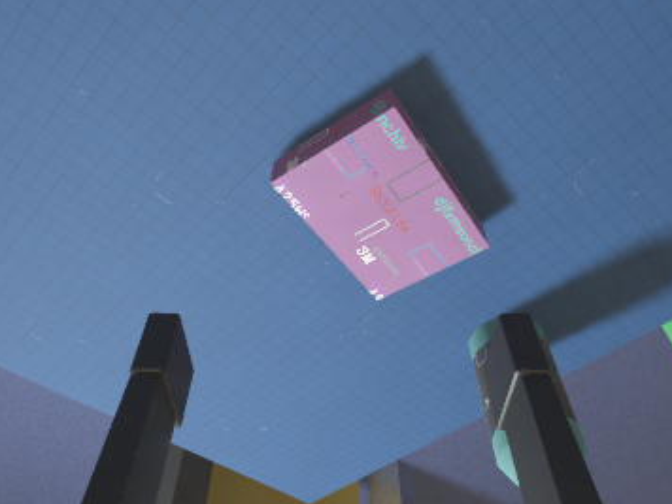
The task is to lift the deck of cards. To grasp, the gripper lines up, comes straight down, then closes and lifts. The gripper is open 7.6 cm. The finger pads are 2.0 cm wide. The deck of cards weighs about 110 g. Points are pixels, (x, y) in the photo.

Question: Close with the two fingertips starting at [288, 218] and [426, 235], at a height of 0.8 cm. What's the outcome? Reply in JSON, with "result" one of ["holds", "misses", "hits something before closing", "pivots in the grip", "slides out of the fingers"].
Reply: {"result": "hits something before closing"}
